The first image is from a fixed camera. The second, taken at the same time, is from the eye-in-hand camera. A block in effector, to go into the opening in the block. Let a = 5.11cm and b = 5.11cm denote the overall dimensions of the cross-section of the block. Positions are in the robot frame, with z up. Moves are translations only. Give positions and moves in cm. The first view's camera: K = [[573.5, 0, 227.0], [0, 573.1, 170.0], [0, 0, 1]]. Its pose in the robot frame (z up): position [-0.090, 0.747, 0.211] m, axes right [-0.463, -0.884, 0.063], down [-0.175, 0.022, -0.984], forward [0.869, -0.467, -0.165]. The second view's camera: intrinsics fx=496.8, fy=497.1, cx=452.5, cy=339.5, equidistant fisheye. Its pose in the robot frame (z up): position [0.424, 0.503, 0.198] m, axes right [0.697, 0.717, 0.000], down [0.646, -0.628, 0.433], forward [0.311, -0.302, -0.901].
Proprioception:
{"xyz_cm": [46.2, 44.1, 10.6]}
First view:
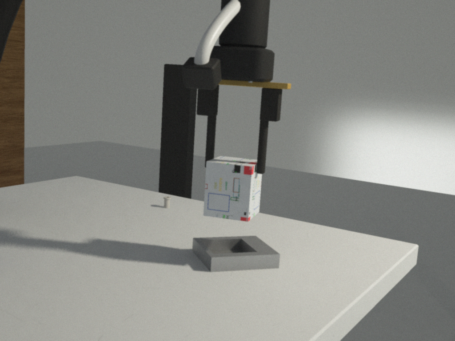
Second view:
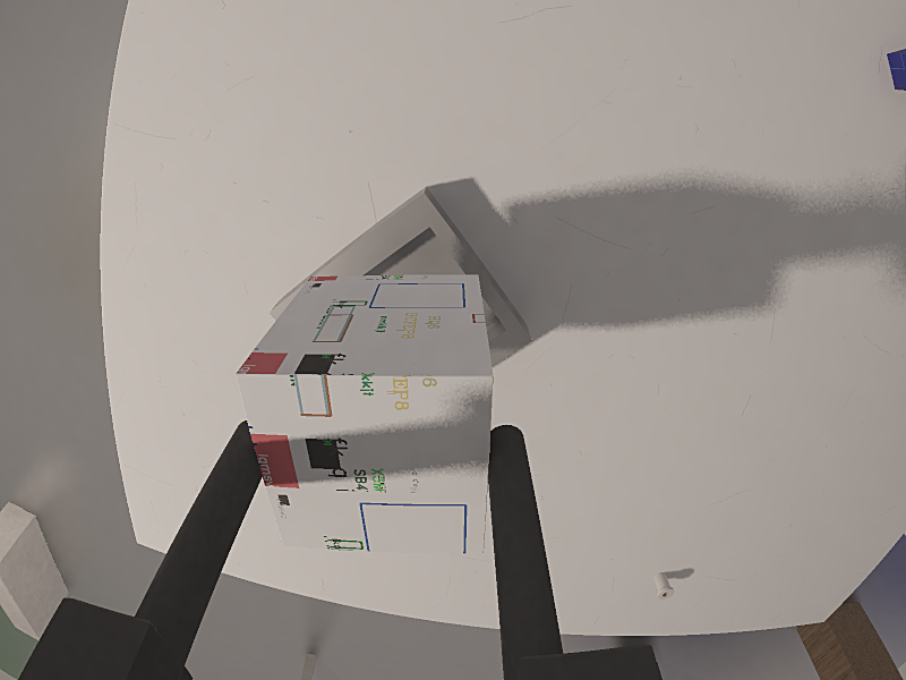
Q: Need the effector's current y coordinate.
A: 44.1 cm

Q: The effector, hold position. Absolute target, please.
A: [46.2, 44.1, 10.6]
